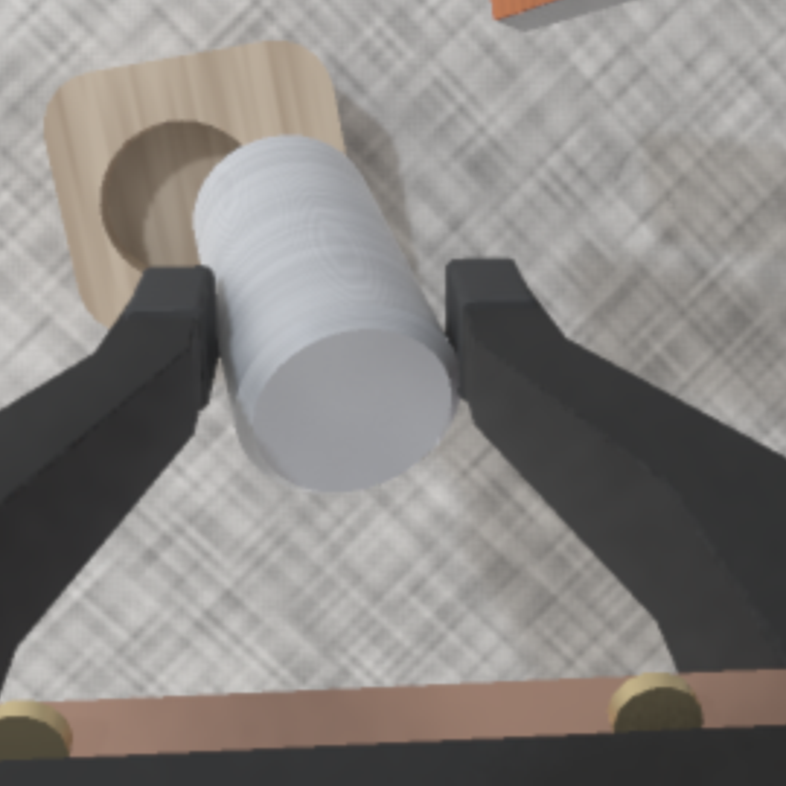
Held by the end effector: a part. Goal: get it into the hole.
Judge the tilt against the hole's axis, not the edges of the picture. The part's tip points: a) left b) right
a
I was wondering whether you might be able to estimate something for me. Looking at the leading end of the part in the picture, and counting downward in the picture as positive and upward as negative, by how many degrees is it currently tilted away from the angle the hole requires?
-24°
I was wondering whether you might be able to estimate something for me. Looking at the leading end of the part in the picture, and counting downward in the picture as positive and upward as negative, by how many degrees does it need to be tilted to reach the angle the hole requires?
+24°
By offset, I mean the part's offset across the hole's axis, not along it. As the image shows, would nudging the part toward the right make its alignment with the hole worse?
Yes
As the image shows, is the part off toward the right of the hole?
Yes
